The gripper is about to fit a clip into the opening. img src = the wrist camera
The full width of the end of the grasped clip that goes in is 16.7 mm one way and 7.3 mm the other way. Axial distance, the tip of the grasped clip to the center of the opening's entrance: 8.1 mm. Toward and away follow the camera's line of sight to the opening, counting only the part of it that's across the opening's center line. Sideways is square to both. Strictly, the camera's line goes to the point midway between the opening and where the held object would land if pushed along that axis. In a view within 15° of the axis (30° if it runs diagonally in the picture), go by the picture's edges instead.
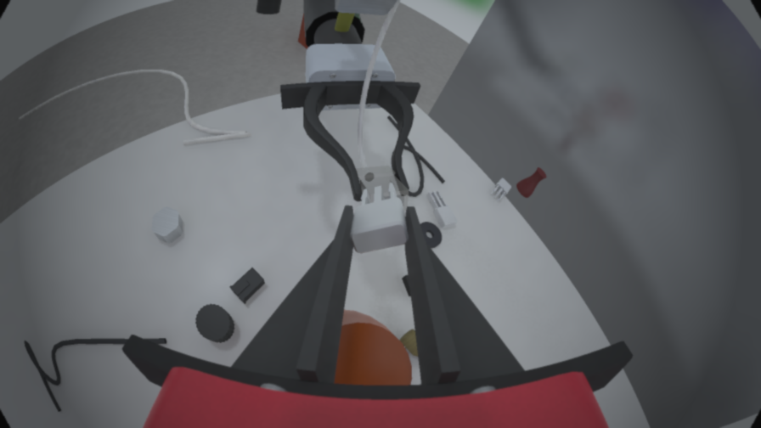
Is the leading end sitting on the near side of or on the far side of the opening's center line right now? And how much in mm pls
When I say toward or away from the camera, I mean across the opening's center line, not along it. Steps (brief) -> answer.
Leading end at (379, 192), opening at (389, 202)
Gap along the axis ≈ 8.1 mm
Pushed straight in, it lands at (375, 186)
Its miss has a component of 21.9 px to the near side
Scale that way ≈ 1.54 px/mm
Offset = 21.9 / 1.54 = 14.2 mm
Answer: 14.2 mm to the near side

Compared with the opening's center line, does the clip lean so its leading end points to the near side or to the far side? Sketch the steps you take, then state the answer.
Leading end at (379, 192)
30 mm back along its center line: (379, 219)
If it were straight, that would be at (402, 221)
The difference has a component of 13.2 px to the near side
At about 1.92 px/mm, that's 13.2 / 1.92 = 6.9 mm
Its tail end leans asin(6.9 / 30) = 13° that way, so its leading end points to the far side
Answer: Far side

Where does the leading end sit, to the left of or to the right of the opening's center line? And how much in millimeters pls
0.9 mm left

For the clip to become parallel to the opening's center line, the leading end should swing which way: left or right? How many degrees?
13° left

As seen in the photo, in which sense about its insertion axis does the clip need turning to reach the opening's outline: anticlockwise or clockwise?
clockwise

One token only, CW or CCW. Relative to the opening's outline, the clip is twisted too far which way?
CCW

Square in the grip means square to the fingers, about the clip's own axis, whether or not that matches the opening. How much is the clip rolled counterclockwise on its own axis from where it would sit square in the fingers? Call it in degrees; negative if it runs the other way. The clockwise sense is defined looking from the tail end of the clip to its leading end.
15
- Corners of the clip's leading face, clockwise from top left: (363, 189), (392, 182), (395, 195), (367, 202)
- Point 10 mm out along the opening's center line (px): (396, 210)
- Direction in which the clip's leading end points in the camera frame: [0.00, -0.44, 0.90]
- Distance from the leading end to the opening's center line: 14.2 mm
